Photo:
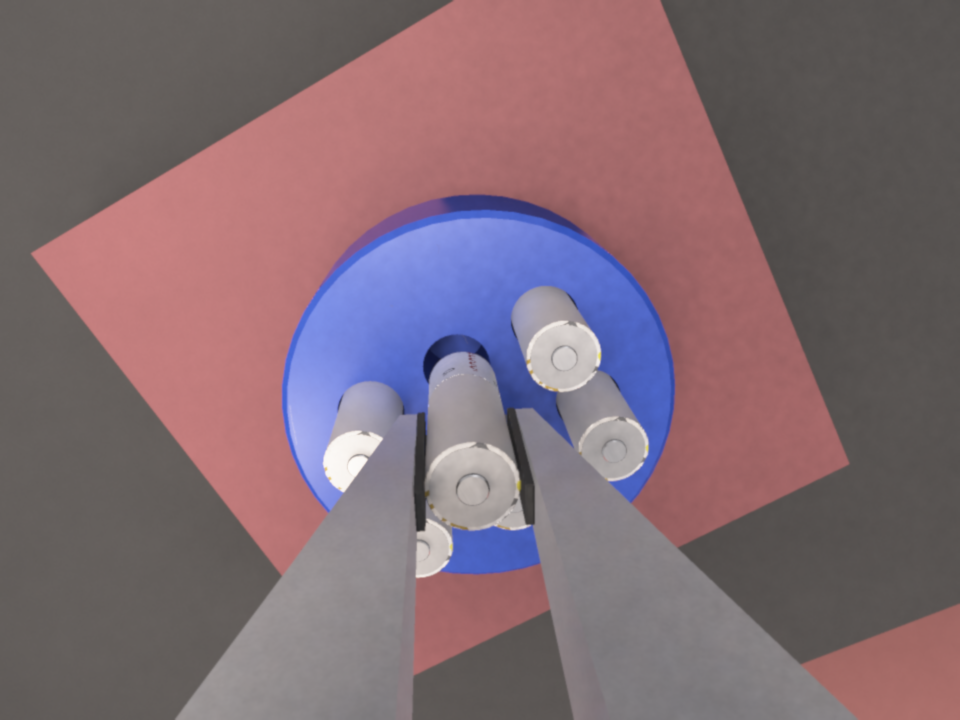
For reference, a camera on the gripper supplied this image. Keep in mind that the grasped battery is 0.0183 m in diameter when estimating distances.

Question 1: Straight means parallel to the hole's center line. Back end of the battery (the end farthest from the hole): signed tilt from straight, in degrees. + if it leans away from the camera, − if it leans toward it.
-3.7°
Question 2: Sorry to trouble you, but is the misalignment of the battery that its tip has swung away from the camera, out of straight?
Yes
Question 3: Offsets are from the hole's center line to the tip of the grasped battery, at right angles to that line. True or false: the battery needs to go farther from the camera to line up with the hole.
False
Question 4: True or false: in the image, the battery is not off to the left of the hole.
True
